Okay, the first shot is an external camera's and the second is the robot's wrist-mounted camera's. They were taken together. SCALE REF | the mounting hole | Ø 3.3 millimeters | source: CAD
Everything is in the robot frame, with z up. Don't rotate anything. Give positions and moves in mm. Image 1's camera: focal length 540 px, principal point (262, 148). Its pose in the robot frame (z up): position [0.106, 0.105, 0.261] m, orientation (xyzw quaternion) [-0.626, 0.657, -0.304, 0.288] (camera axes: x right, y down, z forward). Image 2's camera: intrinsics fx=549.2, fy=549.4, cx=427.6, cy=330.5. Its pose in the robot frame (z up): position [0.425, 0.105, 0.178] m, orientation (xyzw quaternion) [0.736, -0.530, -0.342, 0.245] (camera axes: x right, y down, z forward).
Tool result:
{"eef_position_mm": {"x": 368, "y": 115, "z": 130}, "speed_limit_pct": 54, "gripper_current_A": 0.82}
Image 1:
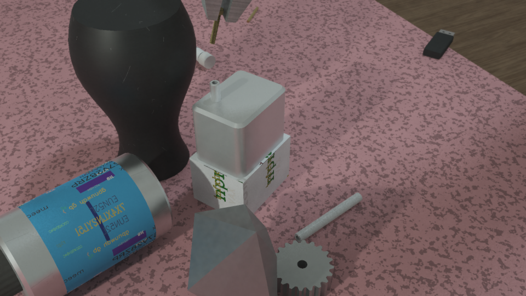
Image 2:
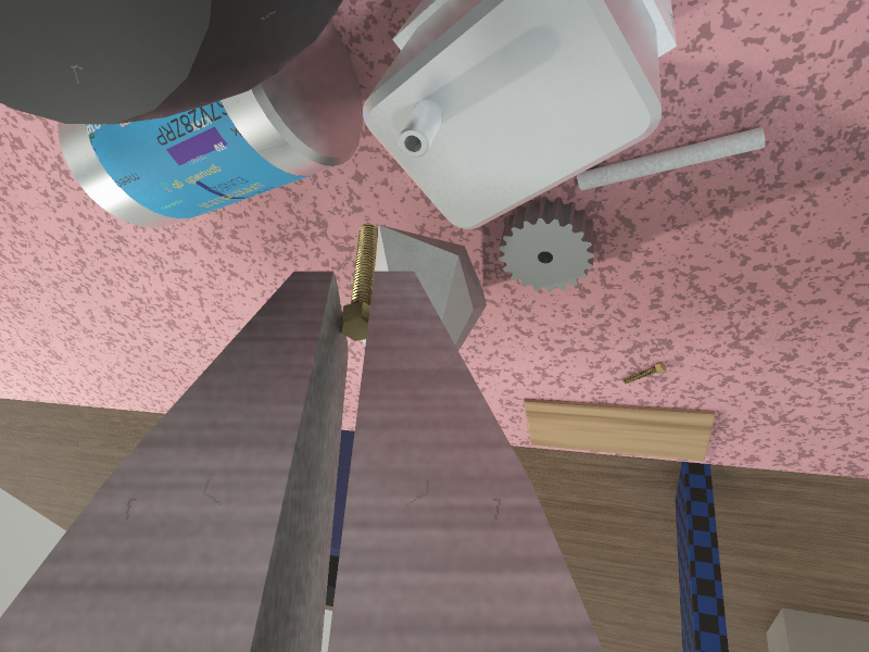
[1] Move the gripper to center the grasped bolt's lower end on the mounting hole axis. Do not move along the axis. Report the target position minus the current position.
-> {"x": 0, "y": 0, "z": 0}
